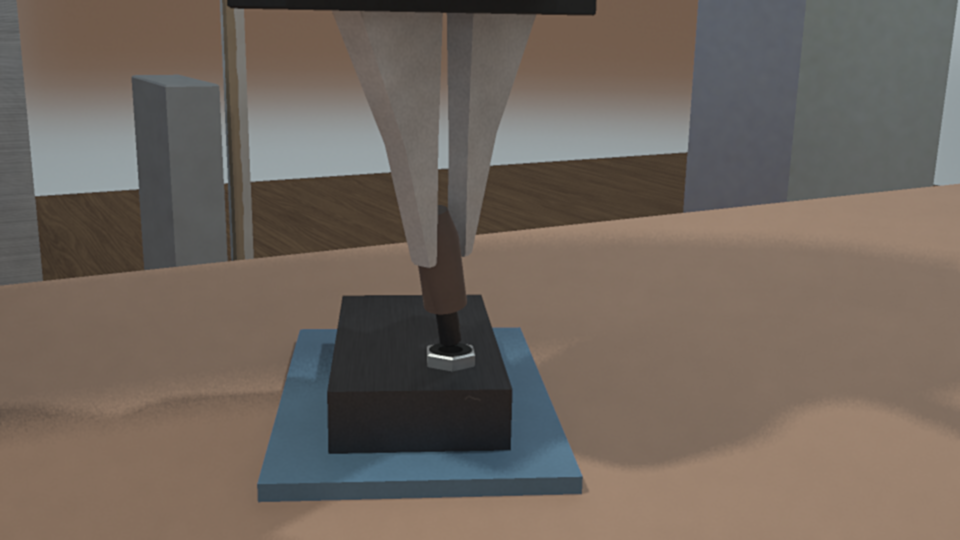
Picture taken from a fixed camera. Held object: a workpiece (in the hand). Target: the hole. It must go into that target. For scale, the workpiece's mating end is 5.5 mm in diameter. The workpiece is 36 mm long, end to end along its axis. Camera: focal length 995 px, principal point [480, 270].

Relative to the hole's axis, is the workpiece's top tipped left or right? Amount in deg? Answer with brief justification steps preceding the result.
Lower end at [450, 343]
20 mm back along its center line: [441, 270]
If it were straight, that would be at [451, 265]
The difference has a component of 10.5 px left
At about 4.13 px/mm, that's 10.5 / 4.13 = 2.5 mm
Its top leans asin(2.5 / 20) = 7° that way, so its lower end points right
Answer: 7° left
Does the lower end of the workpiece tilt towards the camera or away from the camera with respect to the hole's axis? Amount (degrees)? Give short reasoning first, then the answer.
If it were straight, the workpiece would be seen about 71° from end-on
It's seen about 61° from end-on
Its top leans 71 - 61 = 10° towards the camera, so its lower end points away from the camera
Answer: 10° away
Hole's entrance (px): [450, 349]
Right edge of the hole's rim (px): [463, 349]
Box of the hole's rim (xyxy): [438, 345, 463, 353]
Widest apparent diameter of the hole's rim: 25 px
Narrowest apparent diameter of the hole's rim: 8 px
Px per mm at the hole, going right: 4.0
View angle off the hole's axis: 71°
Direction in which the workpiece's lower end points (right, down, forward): [0.10, 0.90, 0.42]
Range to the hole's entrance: 24.9 cm
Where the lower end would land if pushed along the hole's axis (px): [450, 349]
